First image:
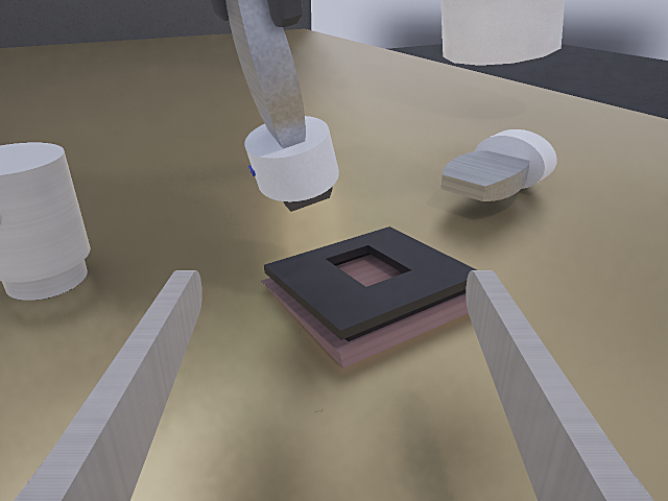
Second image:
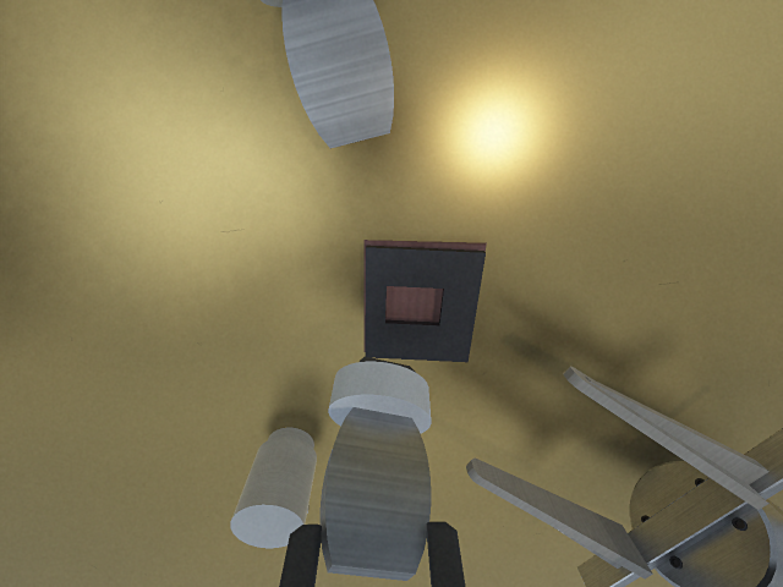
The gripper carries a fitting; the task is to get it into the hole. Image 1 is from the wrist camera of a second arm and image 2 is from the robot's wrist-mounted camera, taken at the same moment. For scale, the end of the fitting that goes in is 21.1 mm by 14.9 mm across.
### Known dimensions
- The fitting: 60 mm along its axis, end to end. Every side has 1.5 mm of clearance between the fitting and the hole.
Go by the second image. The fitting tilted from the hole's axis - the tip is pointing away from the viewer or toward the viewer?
toward
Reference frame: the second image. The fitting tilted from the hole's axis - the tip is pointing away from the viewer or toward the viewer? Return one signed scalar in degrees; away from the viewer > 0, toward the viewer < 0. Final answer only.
-12
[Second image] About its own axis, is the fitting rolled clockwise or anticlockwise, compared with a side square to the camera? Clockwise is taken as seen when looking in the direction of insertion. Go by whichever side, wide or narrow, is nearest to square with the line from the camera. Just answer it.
clockwise
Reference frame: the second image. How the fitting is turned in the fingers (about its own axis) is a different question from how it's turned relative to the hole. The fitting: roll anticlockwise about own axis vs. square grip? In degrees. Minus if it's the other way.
-16
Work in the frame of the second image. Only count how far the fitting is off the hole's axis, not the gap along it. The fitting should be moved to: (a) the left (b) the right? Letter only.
b
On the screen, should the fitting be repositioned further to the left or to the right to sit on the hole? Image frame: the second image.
It should be repositioned further to the right.
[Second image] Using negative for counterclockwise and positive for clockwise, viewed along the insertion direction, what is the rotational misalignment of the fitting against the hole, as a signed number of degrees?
+14°
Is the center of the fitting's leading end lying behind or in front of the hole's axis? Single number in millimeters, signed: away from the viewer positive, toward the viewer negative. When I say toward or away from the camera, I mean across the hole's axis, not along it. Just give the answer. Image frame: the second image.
16
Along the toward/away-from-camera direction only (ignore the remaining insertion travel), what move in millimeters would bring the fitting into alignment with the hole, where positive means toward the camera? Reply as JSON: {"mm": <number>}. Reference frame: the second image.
{"mm": 16}
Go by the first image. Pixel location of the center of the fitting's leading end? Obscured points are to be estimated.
(302, 194)
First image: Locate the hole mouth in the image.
(367, 264)
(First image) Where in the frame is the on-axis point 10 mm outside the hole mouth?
(366, 236)
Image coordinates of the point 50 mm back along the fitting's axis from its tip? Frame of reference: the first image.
(254, 26)
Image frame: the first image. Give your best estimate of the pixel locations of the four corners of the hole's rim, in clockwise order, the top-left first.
(325, 258), (368, 245), (411, 270), (366, 286)
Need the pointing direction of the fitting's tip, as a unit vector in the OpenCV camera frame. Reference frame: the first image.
[0.22, 0.82, 0.53]
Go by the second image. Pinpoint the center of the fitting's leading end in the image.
(383, 371)
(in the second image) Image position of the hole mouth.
(413, 306)
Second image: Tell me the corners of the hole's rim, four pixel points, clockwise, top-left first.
(386, 286), (443, 288), (439, 325), (385, 323)
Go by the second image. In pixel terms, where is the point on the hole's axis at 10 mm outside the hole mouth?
(414, 317)
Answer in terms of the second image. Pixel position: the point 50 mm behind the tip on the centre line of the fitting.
(374, 523)
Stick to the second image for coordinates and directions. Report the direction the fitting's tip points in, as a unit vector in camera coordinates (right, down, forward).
[0.02, -0.61, 0.80]
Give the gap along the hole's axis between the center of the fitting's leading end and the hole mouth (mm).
25 mm
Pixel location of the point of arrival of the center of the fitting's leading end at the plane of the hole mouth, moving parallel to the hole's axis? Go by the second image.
(386, 336)
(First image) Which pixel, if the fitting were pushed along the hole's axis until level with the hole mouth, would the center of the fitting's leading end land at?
(308, 265)
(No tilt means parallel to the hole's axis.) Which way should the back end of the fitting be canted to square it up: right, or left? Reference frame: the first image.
It should be canted right.
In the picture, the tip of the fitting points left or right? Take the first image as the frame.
right
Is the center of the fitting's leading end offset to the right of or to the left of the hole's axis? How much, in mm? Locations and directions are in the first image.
left, 19 mm
